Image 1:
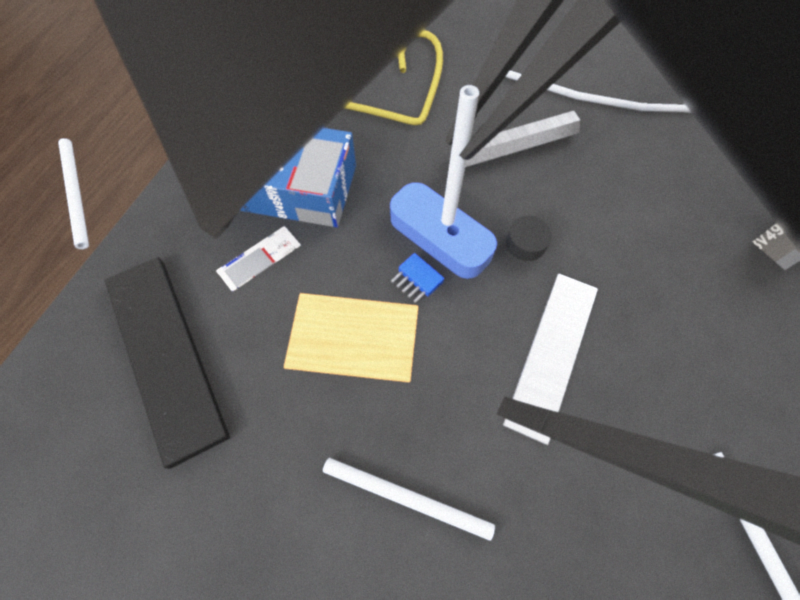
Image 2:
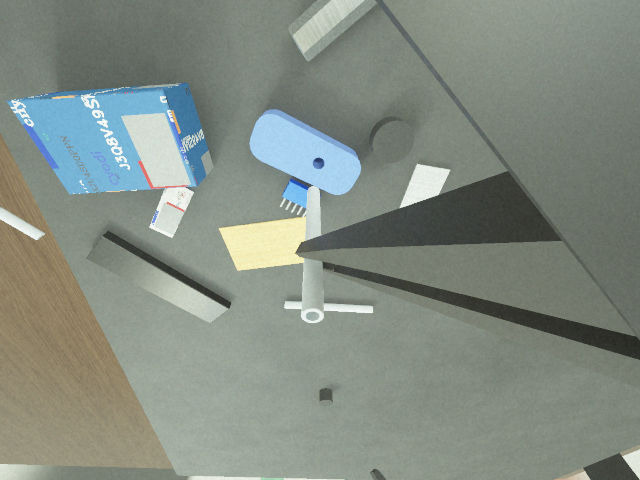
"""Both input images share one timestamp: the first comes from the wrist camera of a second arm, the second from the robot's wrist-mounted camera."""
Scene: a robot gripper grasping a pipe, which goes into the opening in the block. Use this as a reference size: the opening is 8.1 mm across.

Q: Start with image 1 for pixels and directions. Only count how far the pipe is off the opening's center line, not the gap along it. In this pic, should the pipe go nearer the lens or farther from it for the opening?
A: Farther
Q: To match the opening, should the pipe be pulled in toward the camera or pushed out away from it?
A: Pushed out
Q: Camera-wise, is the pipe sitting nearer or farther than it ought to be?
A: nearer
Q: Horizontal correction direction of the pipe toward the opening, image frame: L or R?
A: R
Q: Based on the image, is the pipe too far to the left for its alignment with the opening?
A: Yes
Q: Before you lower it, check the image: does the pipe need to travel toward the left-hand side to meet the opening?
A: No
